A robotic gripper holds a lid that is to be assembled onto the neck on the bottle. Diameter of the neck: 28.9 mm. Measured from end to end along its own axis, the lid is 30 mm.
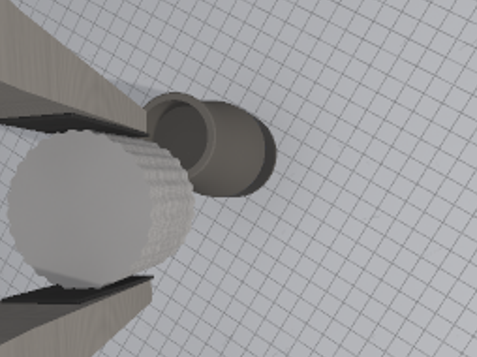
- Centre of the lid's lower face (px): [132, 204]
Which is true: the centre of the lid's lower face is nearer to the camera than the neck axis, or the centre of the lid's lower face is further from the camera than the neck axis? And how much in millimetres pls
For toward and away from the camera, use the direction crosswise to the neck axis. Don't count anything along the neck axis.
Nearer, 3.7 mm
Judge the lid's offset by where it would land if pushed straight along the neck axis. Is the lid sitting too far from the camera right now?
No
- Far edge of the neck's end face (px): [132, 132]
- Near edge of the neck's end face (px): [213, 141]
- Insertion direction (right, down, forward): [0.26, 0.00, 0.96]
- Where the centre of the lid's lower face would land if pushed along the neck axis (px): [174, 203]
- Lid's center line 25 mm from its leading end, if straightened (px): [84, 205]
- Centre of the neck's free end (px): [172, 137]
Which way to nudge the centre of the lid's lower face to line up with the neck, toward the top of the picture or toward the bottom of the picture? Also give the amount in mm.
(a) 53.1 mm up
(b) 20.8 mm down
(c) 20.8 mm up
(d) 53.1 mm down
c
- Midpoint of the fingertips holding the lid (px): [120, 206]
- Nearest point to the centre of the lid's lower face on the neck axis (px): [129, 124]
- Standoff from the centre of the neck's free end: 31.1 mm
